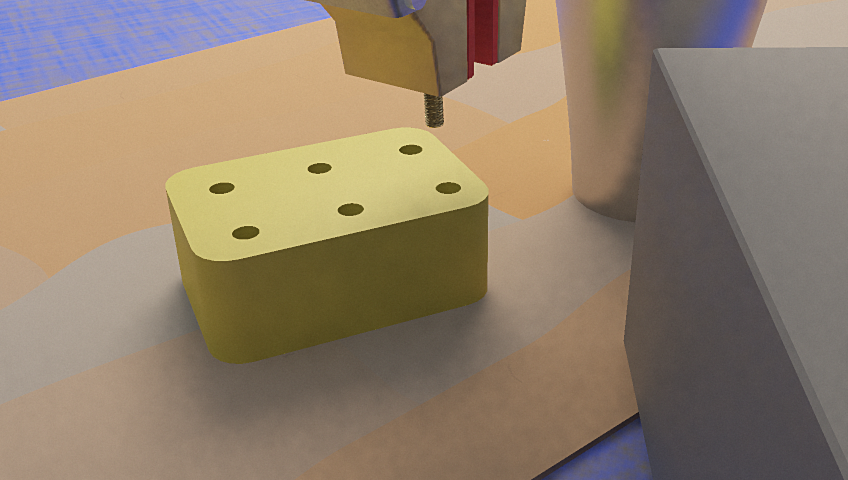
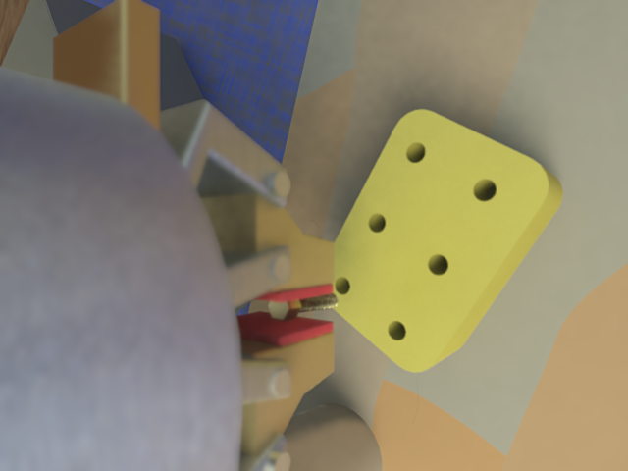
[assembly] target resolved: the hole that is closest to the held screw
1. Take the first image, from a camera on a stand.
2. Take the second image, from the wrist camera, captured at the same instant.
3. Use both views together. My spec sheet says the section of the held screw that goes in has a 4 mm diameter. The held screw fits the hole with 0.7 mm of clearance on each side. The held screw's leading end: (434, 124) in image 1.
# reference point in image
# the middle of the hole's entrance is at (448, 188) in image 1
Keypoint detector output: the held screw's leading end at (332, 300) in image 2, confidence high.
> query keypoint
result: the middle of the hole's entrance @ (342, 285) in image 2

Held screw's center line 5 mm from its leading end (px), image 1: (433, 101)
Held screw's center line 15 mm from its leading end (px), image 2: (296, 304)
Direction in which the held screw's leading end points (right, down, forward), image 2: [0.59, 0.06, 0.80]
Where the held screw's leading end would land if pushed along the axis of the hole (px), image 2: (356, 295)
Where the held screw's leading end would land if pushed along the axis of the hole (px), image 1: (435, 177)
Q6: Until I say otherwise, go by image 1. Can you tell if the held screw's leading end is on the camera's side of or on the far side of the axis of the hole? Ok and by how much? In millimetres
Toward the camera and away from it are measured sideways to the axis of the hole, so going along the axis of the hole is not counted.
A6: 4.7 mm to the far side
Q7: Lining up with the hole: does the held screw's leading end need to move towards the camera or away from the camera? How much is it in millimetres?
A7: 4.7 mm towards
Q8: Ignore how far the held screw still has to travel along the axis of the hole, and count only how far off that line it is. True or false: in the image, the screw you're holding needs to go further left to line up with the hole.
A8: False
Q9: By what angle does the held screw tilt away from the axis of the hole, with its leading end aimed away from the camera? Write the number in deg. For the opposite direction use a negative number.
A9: 3
